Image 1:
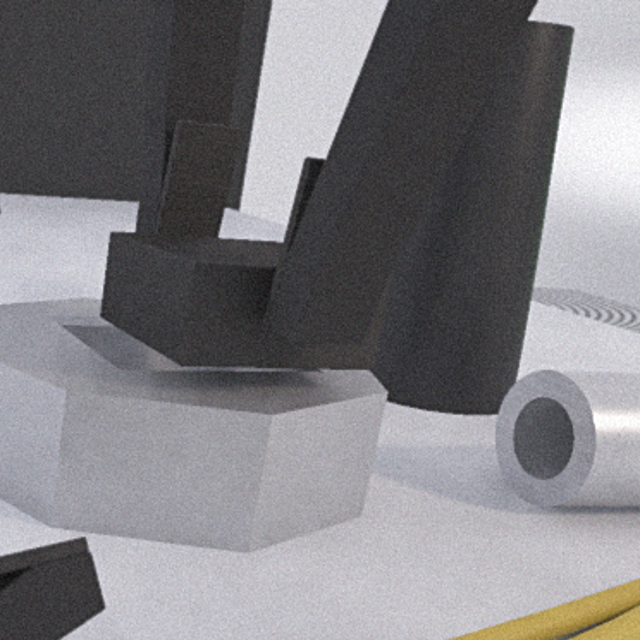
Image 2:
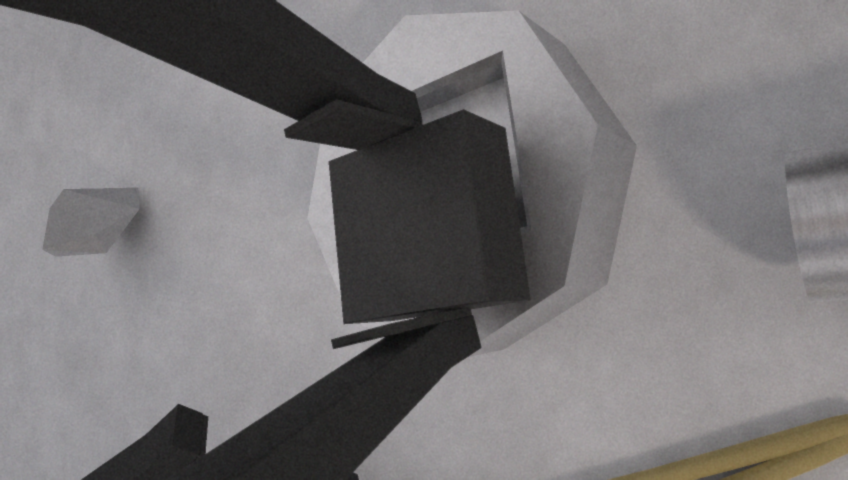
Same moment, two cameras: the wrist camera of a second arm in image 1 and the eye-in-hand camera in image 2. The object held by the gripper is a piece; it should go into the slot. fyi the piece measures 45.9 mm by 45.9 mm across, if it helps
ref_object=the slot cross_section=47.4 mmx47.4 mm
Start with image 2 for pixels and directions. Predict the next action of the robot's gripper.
Shift the piece 1.83 cm up in the image and 1.01 cm farther from the camera. Then slide it straight in.

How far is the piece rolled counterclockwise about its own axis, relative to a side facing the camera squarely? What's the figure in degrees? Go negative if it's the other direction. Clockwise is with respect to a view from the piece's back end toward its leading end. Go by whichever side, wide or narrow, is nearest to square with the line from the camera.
+18.2

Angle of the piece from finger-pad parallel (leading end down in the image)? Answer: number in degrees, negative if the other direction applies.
+5.3

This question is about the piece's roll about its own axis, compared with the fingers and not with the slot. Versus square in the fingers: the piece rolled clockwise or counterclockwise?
Clockwise
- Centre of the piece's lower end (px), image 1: [227, 342]
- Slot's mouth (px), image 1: [176, 342]
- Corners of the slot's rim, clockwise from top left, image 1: [56, 317], [218, 321], [311, 369], [124, 367]
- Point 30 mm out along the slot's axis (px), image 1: [194, 221]
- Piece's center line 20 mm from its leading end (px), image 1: [241, 256]
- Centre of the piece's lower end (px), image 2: [446, 230]
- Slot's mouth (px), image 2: [440, 164]
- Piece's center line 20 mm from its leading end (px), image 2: [401, 223]
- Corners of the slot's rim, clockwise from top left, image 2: [372, 114], [497, 59], [523, 225], [390, 257]
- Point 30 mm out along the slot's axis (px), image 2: [372, 147]
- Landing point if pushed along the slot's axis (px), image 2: [457, 231]
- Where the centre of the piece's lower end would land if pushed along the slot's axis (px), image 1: [224, 365]
